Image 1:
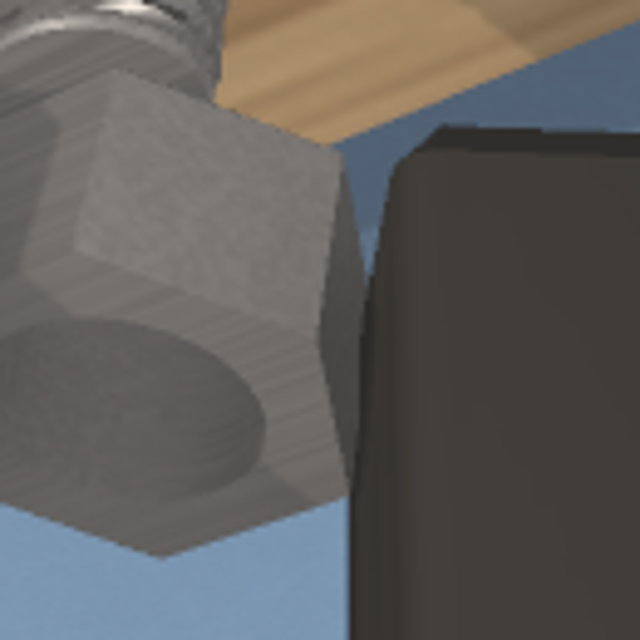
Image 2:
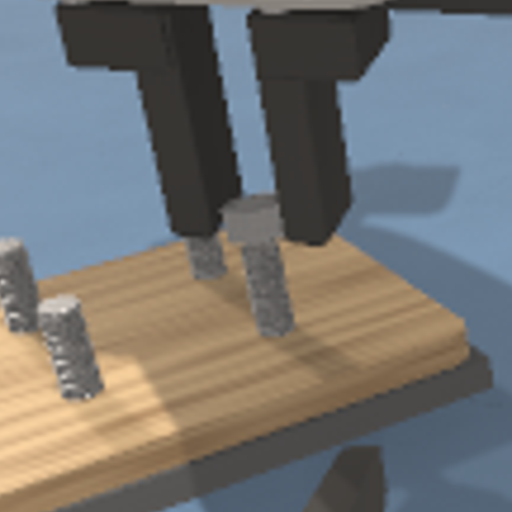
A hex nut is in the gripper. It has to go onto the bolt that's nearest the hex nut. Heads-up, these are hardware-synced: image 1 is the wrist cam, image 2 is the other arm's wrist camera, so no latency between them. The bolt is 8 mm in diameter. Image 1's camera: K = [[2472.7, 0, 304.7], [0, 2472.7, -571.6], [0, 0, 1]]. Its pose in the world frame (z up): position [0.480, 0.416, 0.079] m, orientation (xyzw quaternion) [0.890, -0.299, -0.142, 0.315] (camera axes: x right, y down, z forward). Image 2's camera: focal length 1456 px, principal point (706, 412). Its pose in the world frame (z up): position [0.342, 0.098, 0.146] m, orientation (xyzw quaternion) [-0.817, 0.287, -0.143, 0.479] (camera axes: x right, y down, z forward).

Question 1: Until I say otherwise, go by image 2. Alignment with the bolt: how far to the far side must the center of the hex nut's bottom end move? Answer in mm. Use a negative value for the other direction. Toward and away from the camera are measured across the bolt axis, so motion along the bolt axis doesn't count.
2.5

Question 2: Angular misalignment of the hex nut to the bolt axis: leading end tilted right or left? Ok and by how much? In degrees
1° right

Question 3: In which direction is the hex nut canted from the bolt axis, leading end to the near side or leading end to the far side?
Near side
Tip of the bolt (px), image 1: (95, 96)
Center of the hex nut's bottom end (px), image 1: (159, 222)
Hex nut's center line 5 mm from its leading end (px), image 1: (129, 359)
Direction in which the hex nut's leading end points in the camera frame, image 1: [0.13, -0.56, 0.82]
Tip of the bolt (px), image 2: (259, 246)
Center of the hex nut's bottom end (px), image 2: (265, 234)
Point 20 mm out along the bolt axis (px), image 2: (239, 151)
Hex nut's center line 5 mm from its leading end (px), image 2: (259, 210)
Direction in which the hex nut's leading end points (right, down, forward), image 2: [0.10, 0.91, 0.40]
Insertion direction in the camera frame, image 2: [0.04, 0.87, 0.50]
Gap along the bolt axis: 3.3 mm
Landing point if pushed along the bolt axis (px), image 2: (268, 249)
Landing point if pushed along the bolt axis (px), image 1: (170, 133)
